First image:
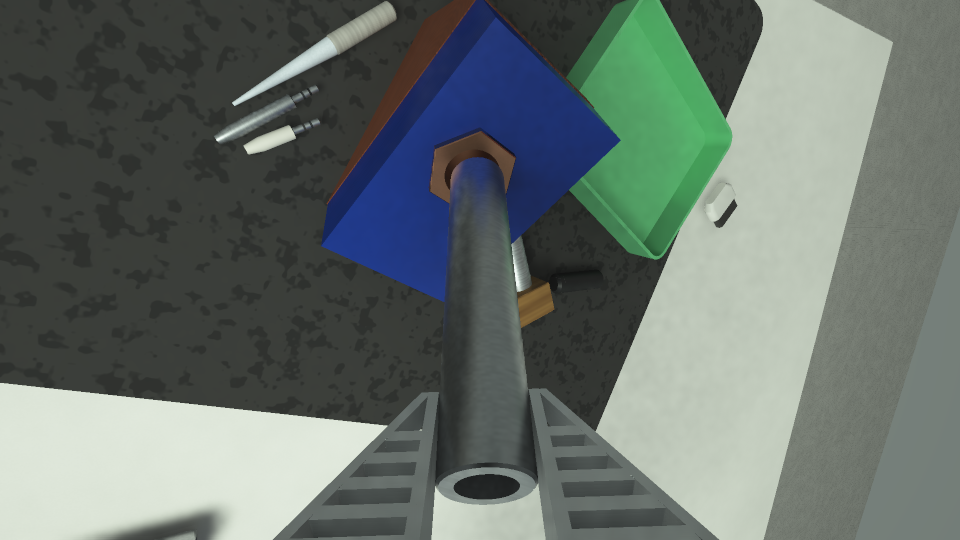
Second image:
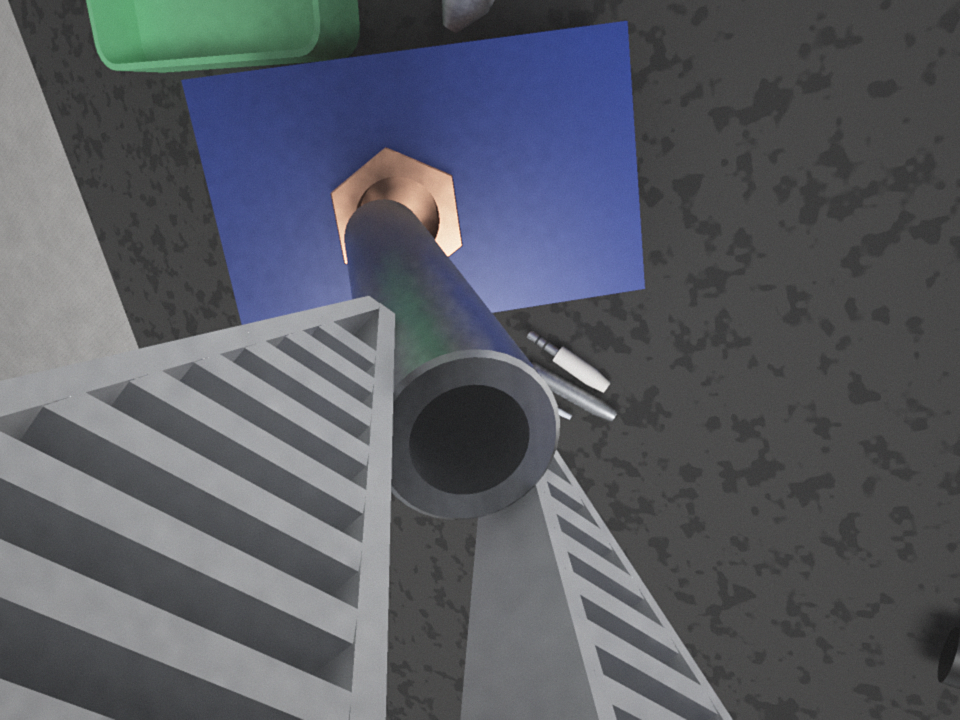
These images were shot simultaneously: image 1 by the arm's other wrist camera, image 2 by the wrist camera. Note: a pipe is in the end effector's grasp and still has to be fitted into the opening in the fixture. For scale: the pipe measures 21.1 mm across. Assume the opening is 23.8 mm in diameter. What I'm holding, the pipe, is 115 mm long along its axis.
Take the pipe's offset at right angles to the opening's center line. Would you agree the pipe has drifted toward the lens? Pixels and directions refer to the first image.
Yes
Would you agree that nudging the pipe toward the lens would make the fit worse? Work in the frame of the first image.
Yes
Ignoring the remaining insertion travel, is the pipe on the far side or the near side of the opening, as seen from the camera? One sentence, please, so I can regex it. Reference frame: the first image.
It is on the near side.
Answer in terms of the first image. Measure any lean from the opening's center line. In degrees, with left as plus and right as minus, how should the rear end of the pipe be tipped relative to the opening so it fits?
-8°
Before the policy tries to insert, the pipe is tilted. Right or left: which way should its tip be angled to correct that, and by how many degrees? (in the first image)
Left, 8 degrees
